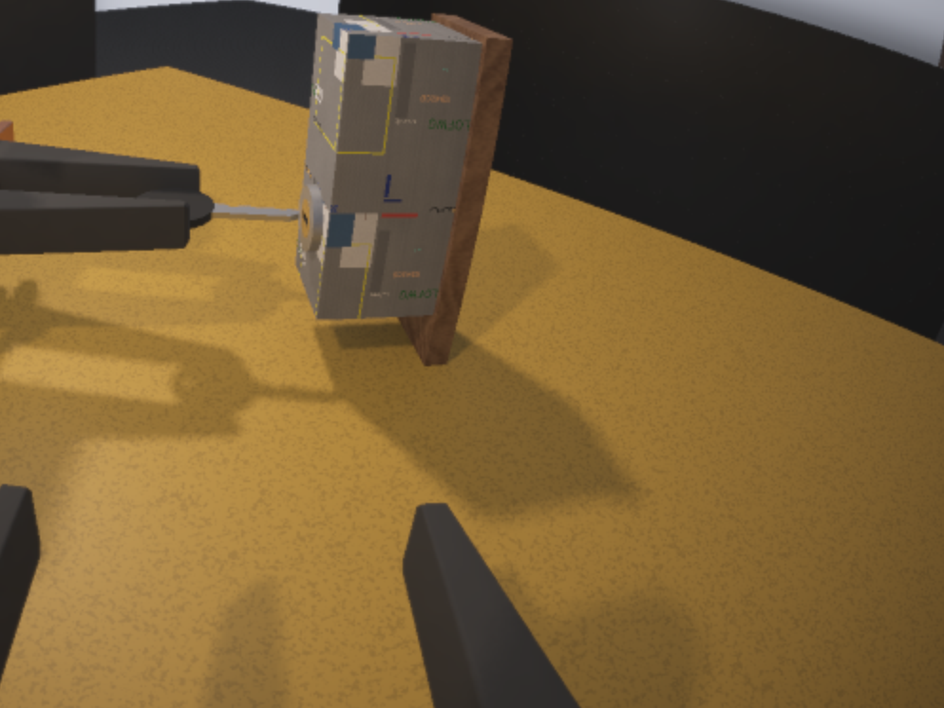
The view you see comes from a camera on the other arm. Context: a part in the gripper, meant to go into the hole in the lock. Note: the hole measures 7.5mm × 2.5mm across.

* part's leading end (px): x=299, y=214
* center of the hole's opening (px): x=305, y=218
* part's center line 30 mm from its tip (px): x=207, y=210
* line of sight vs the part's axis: 88 degrees
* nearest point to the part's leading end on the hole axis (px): x=298, y=218
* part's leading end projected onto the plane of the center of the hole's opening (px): x=305, y=214

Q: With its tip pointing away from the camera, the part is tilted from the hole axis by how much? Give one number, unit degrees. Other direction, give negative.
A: -10

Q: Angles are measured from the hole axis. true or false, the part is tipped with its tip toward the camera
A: true

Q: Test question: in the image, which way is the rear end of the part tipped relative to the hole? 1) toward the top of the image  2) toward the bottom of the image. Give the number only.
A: 1

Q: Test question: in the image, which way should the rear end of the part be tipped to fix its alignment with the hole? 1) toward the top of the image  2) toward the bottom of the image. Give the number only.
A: 2

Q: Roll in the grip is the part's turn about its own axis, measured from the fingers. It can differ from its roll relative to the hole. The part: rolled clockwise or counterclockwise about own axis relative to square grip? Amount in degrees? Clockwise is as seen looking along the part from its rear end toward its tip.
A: Hard to tell from this view: somewhere between 16 degrees clockwise and 25 degrees counterclockwise. I'd look again from closer, or from another side.

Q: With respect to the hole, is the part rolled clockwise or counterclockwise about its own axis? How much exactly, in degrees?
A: Hard to tell from this view: probably between 22 degrees clockwise and 19 degrees counterclockwise. I'd look again from closer, or from another side.

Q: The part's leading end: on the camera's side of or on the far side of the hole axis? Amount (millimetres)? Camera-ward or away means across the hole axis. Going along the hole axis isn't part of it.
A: Unclear from this view: probably between 4.0 mm to the camera's side and 9.0 mm to the far side. I'd look again from closer, or from another side.
